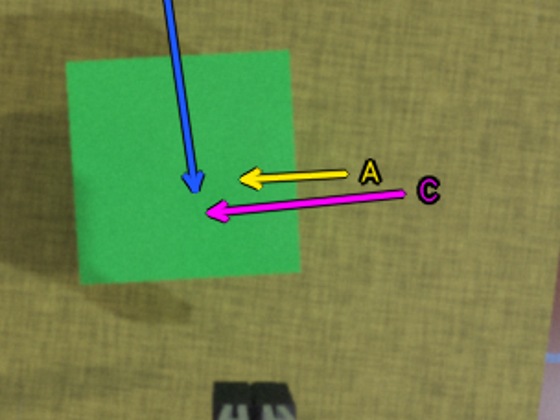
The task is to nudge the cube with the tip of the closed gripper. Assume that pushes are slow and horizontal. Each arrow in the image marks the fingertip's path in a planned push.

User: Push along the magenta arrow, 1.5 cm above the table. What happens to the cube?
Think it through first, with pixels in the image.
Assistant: The push goes from [402, 193] to [210, 212].
In the image, it goes mostly left.
The center of mass is at [190, 174].
The push's line passes below the center of mass.
Pushing left, below the center of mass, turns it clockwise.
Answer: It slides, and turns clockwise by about 25° (seen from above).
